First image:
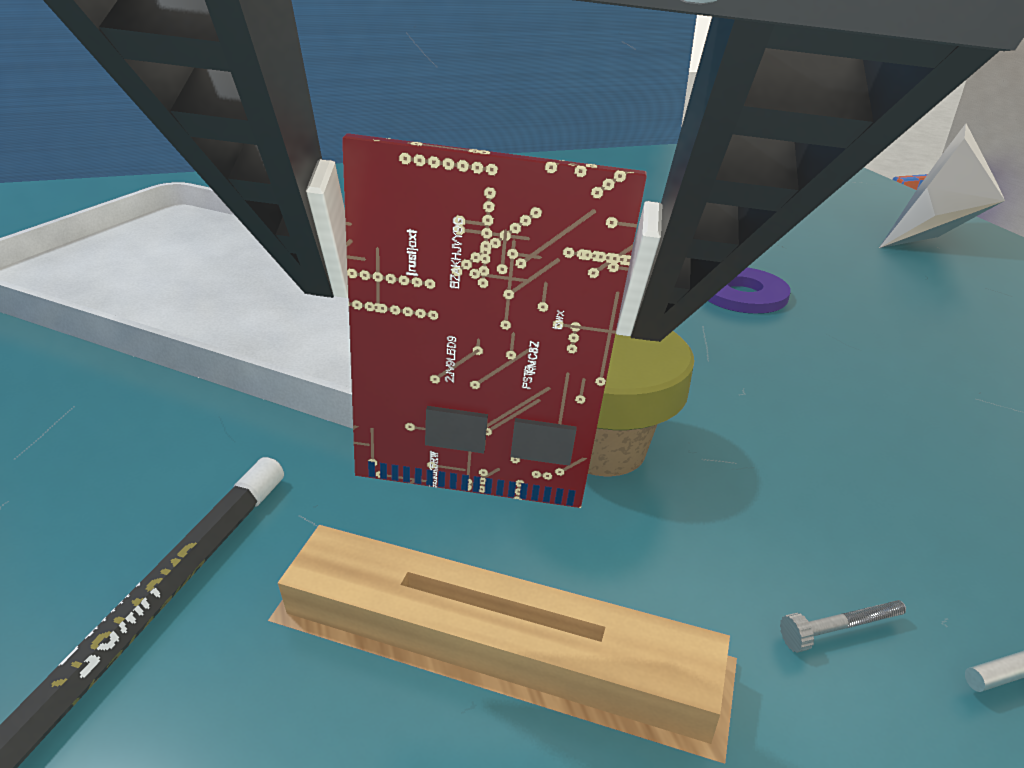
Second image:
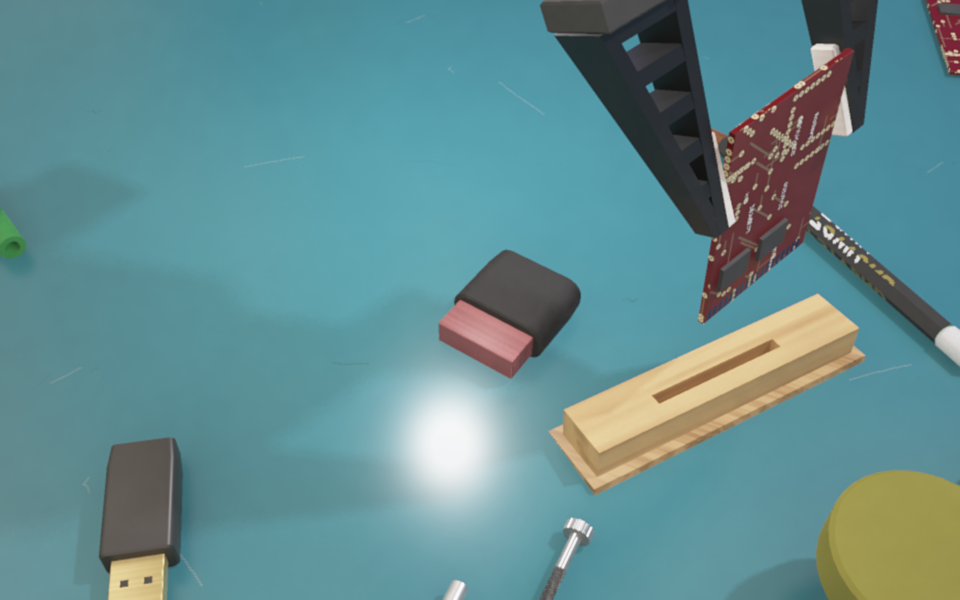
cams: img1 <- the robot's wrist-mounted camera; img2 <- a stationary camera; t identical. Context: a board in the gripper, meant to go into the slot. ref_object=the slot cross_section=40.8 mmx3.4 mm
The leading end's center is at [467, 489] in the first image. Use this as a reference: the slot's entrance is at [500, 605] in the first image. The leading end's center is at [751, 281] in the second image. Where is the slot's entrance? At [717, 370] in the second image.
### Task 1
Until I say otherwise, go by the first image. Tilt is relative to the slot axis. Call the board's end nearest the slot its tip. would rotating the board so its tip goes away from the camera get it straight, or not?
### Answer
yes
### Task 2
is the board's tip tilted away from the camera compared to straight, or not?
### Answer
no
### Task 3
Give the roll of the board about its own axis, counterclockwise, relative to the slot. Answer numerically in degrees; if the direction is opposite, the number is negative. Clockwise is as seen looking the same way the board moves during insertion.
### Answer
12
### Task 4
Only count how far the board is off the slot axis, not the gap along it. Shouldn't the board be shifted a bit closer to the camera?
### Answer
Yes
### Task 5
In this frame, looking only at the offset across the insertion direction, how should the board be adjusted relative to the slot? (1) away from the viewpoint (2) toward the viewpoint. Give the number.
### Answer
2
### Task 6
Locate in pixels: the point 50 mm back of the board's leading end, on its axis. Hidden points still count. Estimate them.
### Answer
[489, 213]
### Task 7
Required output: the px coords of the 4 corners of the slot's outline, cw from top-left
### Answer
[407, 571], [605, 626], [601, 642], [400, 584]
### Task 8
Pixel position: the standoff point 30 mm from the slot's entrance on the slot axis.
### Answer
[498, 495]
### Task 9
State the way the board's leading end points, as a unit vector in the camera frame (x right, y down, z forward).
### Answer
[-0.09, 0.82, 0.57]
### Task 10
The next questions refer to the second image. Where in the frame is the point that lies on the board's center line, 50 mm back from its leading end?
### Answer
[787, 120]
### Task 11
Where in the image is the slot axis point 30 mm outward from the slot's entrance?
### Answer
[734, 287]
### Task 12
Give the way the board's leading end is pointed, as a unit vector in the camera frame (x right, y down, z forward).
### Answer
[0.06, 0.66, 0.75]
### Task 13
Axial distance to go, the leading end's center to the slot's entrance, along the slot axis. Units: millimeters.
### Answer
30 mm
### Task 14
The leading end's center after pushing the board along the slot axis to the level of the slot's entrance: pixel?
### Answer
[733, 362]
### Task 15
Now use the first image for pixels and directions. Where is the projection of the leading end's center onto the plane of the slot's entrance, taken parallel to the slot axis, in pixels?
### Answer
[473, 597]
